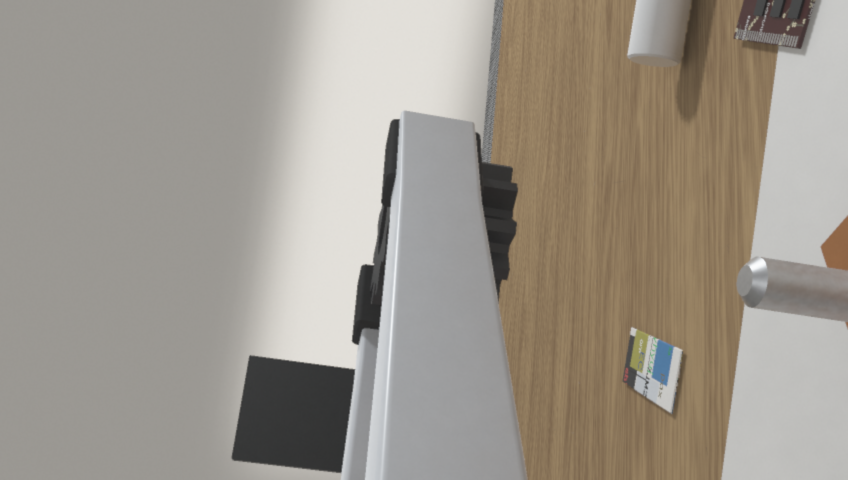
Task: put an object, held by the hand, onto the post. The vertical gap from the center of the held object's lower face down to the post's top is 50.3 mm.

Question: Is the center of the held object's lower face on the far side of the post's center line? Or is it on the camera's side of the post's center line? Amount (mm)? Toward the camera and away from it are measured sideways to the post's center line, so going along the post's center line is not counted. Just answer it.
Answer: camera's side, 0.1 mm
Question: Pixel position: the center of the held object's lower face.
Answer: (497, 242)
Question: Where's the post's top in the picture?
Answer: (744, 280)
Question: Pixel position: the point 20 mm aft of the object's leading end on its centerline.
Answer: (393, 227)
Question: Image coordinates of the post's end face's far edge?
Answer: (737, 279)
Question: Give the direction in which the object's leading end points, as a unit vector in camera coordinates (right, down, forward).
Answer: [0.98, 0.15, 0.12]
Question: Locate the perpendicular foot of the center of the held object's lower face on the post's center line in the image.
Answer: (496, 242)
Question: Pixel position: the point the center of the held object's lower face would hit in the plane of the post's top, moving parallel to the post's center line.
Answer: (744, 280)
